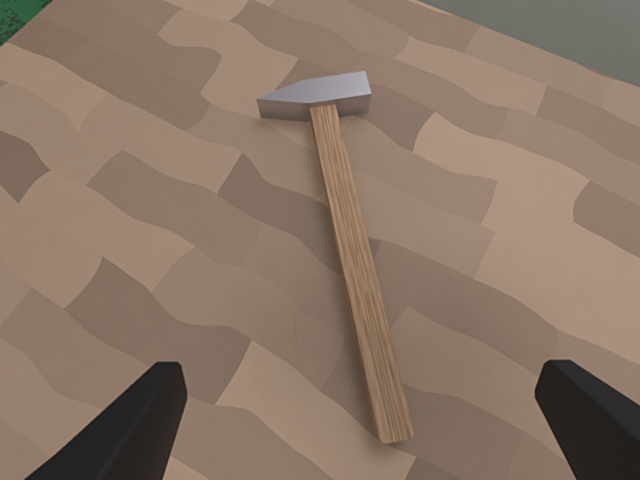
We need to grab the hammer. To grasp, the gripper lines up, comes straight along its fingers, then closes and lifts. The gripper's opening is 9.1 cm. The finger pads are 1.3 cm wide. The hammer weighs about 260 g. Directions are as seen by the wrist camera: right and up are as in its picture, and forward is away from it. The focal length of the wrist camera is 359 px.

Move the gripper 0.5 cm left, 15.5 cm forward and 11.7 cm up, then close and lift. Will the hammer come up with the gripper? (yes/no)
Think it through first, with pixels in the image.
Open fingertips: (262, 122) and (394, 121)
Their height above the table: 2.3 cm
Way in: clear.
Between the pads: nothing. They close 0.4 cm short of it.
Answer: no
